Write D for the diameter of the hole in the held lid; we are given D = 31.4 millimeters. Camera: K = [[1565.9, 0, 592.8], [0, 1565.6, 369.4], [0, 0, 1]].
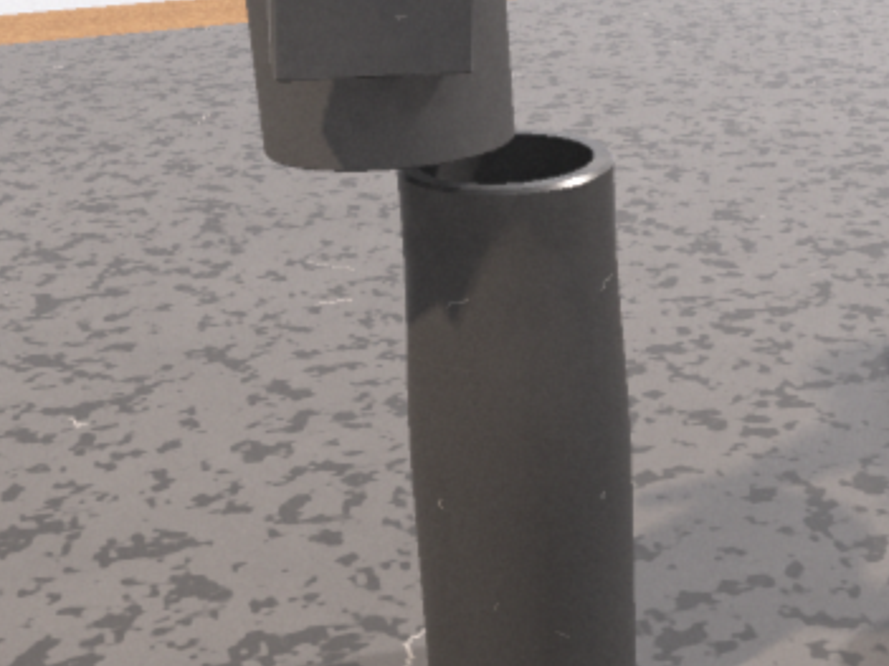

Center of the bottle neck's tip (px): [505, 157]
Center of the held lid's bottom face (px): [390, 142]
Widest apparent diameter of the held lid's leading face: 251 px
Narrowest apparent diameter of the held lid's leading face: 53 px
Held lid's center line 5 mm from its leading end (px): [387, 105]
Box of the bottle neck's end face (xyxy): [401, 129, 609, 189]
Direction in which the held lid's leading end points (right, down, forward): [0.05, 0.93, 0.35]
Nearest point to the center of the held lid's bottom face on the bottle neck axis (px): [504, 132]
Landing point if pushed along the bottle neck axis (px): [393, 168]
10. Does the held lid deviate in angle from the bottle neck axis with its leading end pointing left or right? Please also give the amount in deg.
Right, 1 deg
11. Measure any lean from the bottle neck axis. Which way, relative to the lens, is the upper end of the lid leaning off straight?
Away from the lens
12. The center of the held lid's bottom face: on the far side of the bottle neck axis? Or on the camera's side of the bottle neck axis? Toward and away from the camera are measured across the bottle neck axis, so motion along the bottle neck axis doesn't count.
Camera's side
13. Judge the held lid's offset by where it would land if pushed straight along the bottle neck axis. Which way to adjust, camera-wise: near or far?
Far.
